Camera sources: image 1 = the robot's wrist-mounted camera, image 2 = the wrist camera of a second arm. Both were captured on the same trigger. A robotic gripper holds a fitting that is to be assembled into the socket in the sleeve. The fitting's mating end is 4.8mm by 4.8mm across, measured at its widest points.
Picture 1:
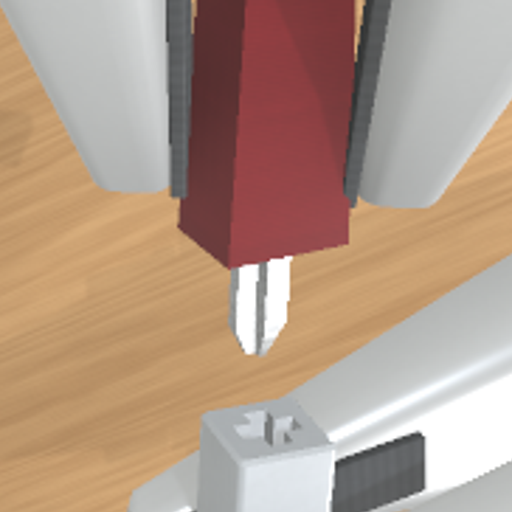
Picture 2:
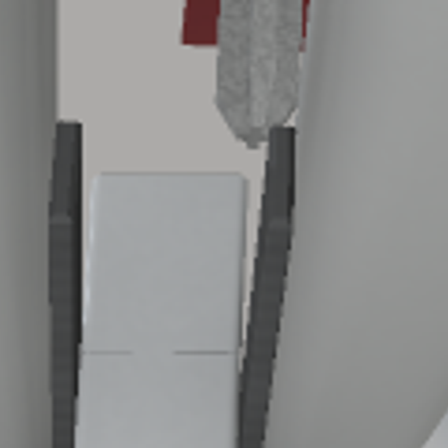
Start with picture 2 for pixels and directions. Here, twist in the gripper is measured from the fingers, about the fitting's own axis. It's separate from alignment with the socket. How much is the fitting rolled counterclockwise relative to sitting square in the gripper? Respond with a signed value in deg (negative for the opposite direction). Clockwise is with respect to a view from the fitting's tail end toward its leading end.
31.4

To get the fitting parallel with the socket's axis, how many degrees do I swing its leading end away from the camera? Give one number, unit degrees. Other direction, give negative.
0.7

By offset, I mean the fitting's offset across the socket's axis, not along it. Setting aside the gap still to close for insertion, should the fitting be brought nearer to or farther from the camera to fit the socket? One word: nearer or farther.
farther

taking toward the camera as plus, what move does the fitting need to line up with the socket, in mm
-0.7 mm

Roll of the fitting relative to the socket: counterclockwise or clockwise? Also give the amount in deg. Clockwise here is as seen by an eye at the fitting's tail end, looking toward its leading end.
5.4° counterclockwise

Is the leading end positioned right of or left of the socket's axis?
Right
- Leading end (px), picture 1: [255, 350]
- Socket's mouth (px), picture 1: [268, 427]
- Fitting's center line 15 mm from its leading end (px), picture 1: [265, 185]
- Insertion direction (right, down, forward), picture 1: [-0.01, 0.85, 0.53]
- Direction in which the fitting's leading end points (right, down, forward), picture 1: [0.00, 0.85, 0.53]
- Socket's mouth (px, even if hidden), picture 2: [169, 215]
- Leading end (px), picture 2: [255, 138]
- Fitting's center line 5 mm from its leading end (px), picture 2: [258, 66]
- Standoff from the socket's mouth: 4.8 mm
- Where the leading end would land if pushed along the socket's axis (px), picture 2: [252, 208]
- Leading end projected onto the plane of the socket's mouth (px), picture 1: [252, 398]

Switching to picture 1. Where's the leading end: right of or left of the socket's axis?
Left

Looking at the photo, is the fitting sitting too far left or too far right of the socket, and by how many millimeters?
Too far left, 1.5 mm
